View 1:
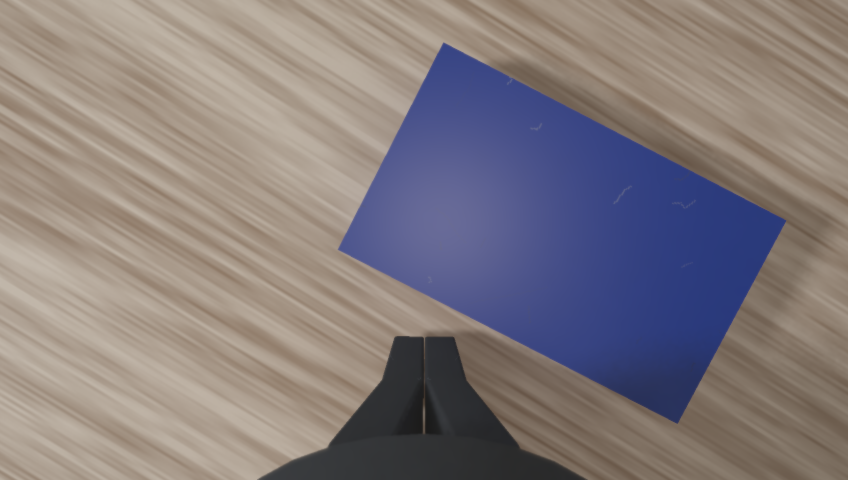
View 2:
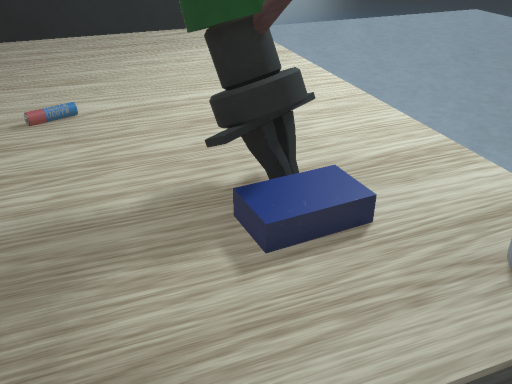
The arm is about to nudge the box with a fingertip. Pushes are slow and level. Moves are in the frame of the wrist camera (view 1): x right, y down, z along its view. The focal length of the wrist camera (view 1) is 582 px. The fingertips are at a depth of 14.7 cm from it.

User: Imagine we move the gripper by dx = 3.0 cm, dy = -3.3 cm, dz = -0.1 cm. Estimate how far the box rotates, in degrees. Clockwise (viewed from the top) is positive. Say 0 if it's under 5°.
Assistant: 0
